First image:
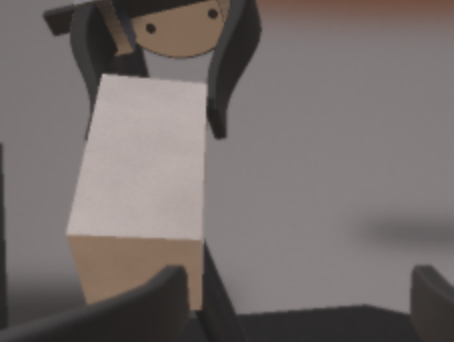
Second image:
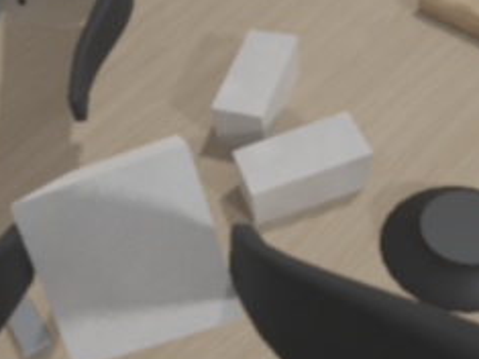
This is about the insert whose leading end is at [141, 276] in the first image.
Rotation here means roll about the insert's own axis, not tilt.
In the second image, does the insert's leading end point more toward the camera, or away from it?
away
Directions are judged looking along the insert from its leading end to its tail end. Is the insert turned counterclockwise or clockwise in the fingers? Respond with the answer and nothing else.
clockwise
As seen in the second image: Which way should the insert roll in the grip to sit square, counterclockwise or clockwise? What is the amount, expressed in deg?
clockwise, 19 degrees
